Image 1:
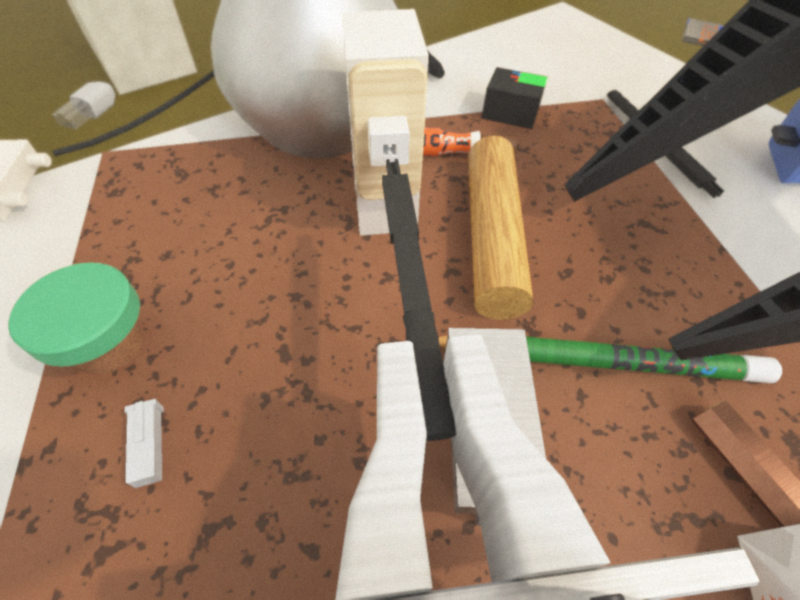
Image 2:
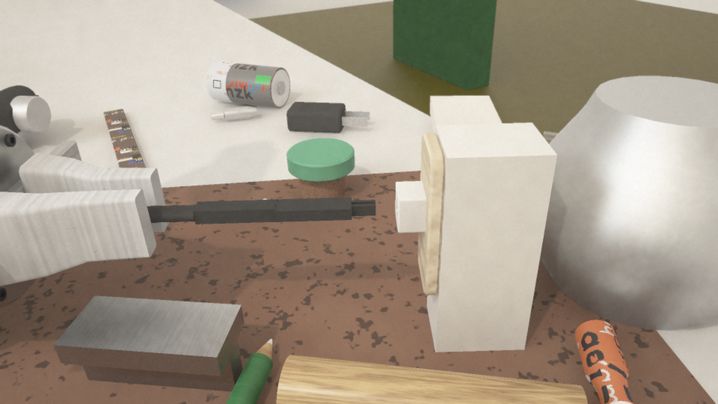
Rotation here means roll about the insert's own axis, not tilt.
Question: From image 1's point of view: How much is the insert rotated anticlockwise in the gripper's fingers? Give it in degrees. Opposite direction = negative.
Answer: 0
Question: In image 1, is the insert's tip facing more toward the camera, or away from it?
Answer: away
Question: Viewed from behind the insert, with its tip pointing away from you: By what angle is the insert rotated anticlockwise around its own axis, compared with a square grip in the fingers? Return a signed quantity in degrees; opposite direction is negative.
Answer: 0
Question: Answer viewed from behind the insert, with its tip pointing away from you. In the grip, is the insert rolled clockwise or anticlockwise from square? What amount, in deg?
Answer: 0°
